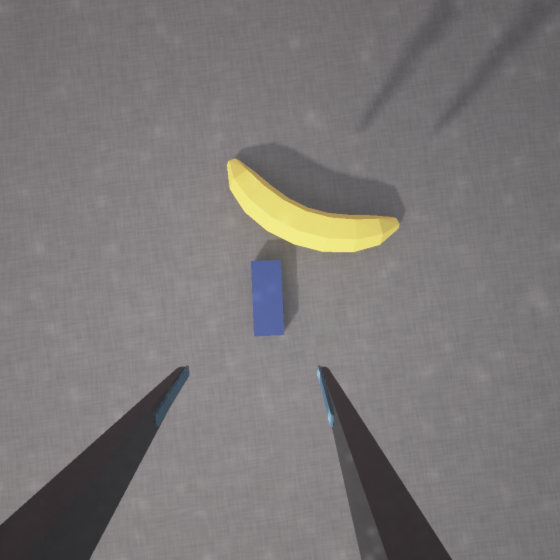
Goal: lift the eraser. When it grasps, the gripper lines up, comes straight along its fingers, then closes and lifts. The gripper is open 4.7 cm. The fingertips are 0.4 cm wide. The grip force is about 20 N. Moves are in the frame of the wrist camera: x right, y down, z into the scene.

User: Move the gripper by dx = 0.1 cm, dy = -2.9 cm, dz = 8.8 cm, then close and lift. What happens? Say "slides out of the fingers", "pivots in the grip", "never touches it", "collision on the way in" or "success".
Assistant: success

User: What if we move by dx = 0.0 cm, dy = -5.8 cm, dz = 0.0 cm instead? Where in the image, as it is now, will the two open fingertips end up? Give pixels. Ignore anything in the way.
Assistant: (189, 213) and (317, 213)

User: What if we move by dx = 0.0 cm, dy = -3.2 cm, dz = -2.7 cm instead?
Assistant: (151, 284) and (333, 284)
